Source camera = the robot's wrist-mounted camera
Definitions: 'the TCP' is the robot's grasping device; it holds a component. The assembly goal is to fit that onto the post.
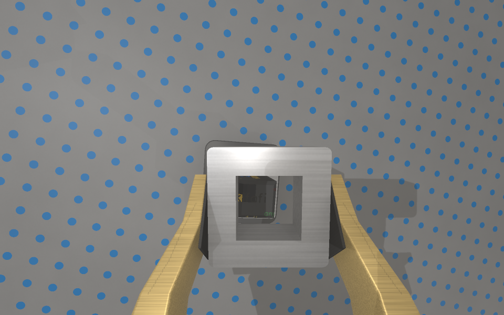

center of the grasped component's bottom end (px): (265, 197)
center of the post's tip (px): (257, 200)
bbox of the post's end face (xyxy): [241, 183, 273, 215]
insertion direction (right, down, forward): [-0.16, -0.06, 0.99]
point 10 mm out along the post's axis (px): (261, 204)
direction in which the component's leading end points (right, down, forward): [0.00, -0.08, 1.00]
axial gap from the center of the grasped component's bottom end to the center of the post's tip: 15 mm
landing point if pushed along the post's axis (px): (259, 190)
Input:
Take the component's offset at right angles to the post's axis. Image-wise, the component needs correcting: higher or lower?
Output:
Lower
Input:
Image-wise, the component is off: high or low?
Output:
High
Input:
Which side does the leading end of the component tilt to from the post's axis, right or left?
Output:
right
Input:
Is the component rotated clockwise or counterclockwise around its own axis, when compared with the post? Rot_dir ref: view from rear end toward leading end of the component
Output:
counterclockwise
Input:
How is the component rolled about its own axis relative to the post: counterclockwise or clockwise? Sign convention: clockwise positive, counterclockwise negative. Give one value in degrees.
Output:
-4
